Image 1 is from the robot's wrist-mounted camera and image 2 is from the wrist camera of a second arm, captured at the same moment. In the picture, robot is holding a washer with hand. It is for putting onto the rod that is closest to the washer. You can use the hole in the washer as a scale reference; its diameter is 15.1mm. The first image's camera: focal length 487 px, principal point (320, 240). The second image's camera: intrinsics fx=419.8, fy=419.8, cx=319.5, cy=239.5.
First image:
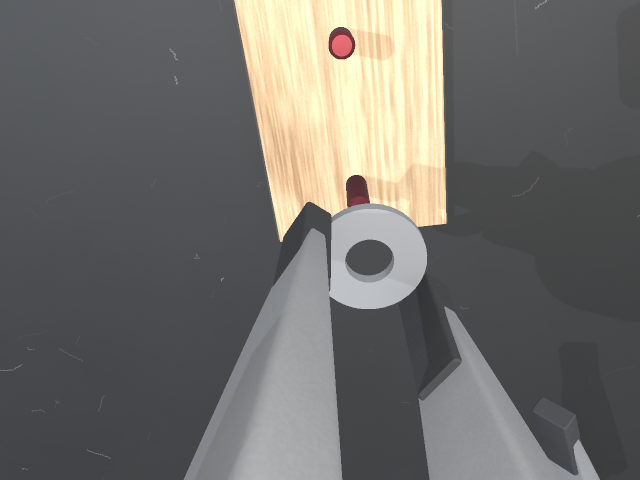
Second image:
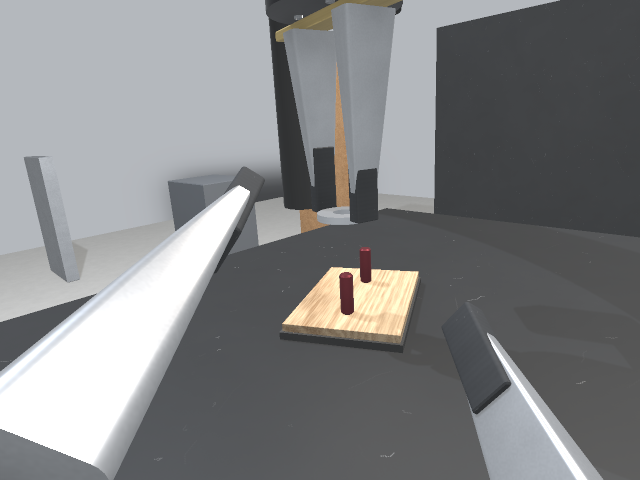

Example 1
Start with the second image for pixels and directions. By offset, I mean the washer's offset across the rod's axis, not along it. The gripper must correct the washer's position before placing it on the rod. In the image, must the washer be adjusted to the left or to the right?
To the left
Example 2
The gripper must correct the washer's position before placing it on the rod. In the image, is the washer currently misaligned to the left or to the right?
To the right
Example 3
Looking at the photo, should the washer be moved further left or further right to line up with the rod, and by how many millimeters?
Further left, 1.0 mm
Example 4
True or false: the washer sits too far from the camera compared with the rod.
False
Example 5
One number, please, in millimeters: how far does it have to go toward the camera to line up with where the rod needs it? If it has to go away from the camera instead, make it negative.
-0.8 mm
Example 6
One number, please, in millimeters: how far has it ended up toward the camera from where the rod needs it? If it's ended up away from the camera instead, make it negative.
+0.8 mm
